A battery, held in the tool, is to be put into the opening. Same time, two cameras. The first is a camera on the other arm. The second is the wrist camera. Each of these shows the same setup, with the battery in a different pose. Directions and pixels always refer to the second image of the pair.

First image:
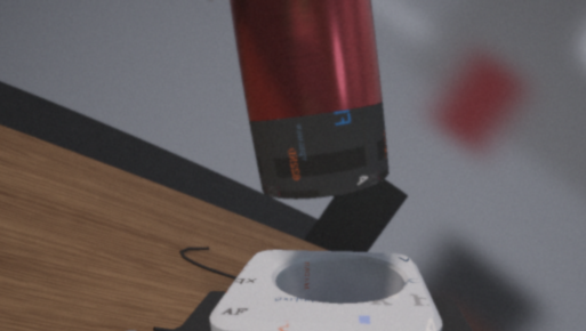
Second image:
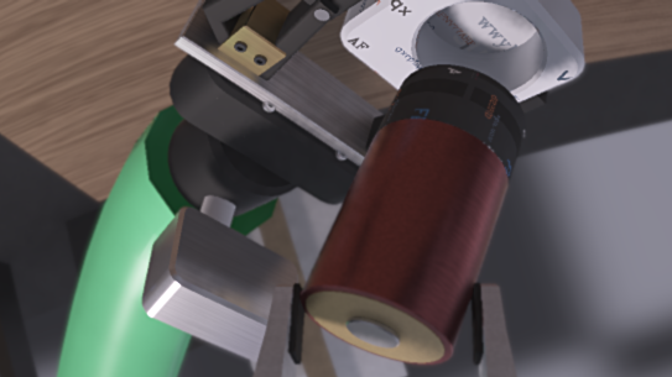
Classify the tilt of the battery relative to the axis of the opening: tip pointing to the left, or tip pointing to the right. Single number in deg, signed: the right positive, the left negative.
12.0

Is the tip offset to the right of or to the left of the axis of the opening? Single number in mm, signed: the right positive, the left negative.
-3.1
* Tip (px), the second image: (461, 113)
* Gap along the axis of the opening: 26.4 mm

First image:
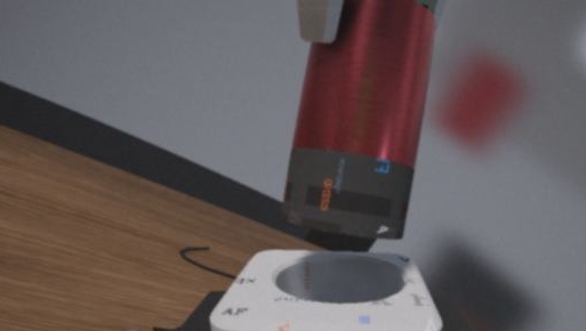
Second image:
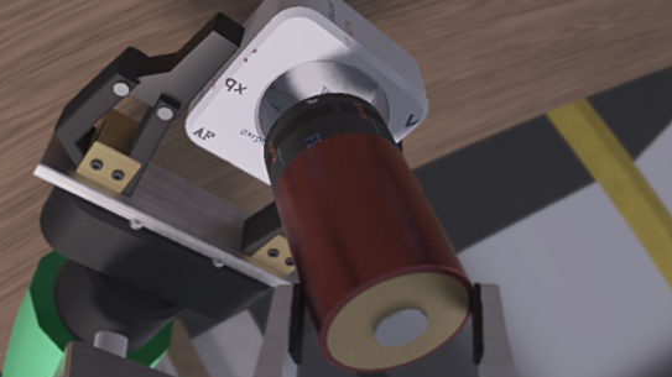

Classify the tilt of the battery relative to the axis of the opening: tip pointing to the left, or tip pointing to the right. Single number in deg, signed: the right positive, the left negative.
-11.9

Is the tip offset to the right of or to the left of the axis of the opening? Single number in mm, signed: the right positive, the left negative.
0.5
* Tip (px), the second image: (325, 145)
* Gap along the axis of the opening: 13.1 mm

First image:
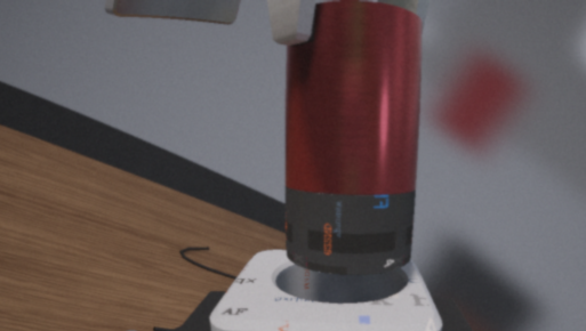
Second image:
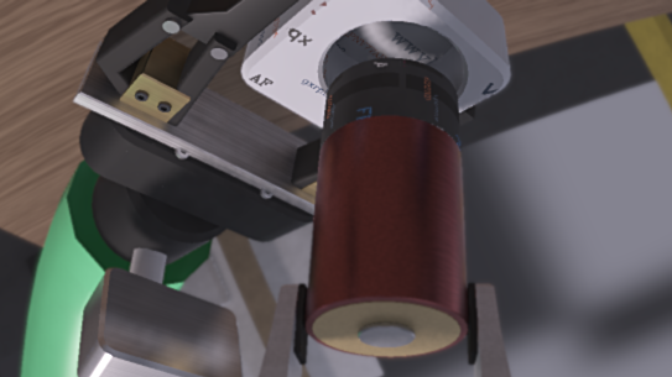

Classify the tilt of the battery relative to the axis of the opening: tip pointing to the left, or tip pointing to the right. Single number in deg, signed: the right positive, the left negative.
0.0
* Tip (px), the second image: (392, 103)
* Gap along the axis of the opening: 6.8 mm

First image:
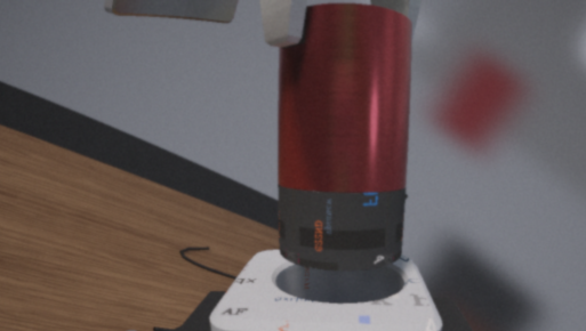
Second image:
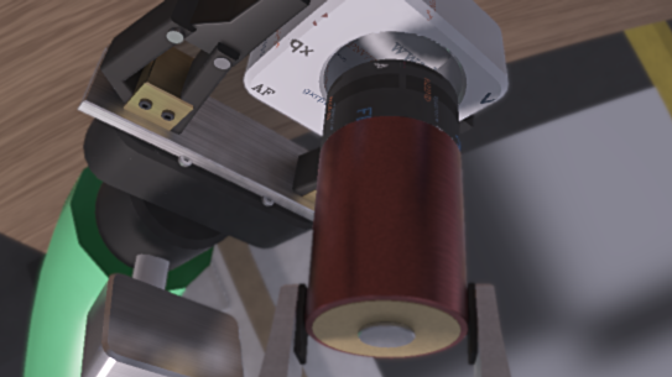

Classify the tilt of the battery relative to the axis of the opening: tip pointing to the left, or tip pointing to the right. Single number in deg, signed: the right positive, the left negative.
0.0

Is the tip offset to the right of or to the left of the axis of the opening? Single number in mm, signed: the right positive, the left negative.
0.0
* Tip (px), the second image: (392, 105)
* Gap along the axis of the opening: 6.9 mm

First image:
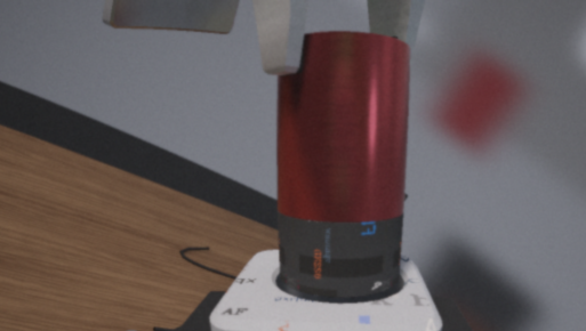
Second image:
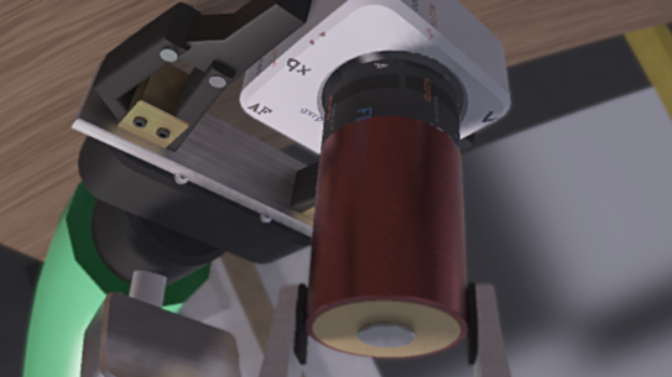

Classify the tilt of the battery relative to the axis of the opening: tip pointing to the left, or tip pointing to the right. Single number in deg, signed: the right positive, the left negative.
0.2

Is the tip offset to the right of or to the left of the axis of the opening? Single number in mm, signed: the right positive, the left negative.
-0.1
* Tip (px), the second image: (392, 105)
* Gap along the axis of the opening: 0.2 mm

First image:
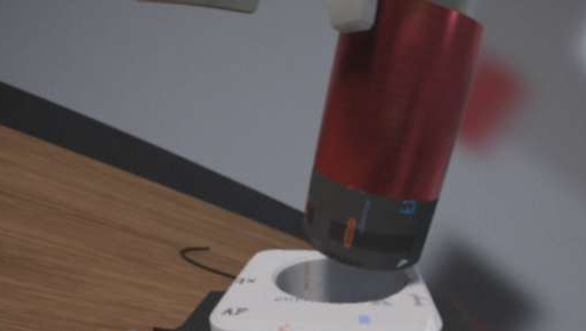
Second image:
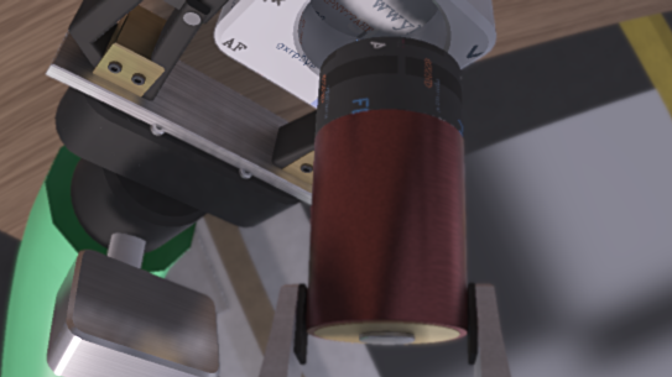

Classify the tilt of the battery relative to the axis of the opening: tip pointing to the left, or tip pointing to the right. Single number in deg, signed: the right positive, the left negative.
-1.1

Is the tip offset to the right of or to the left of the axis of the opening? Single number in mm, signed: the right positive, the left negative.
4.9
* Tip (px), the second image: (390, 75)
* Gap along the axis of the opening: 9.7 mm
